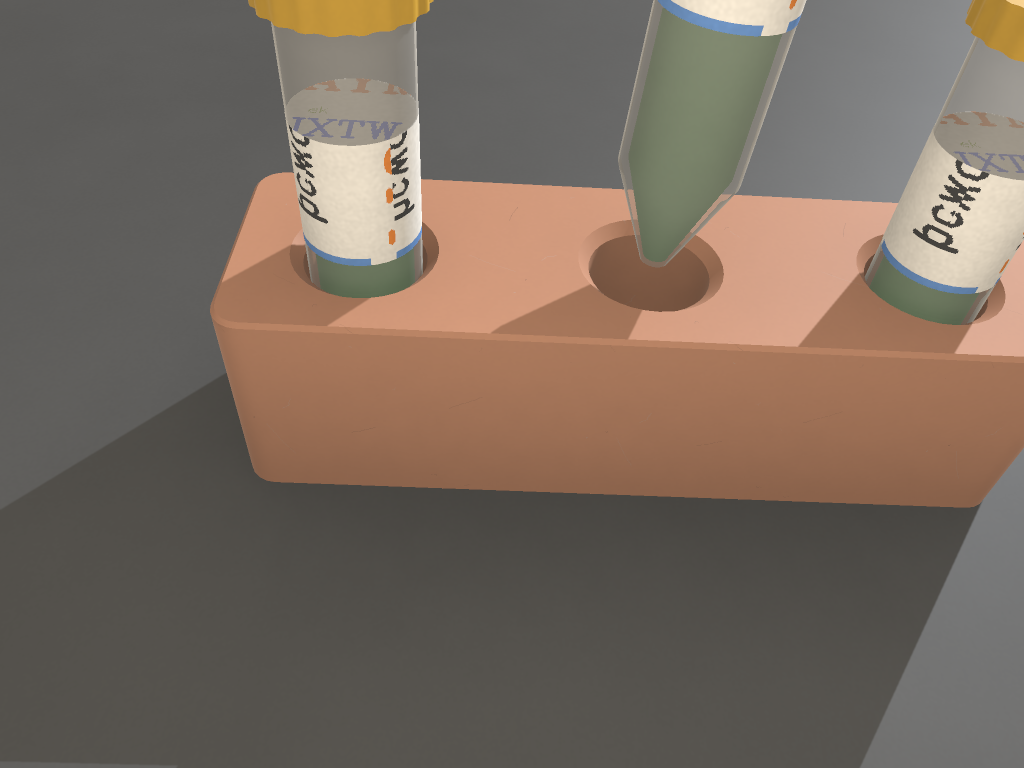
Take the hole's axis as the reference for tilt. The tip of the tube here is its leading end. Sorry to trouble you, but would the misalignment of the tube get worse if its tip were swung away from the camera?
No
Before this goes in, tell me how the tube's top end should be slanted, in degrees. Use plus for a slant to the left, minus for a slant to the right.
+3°
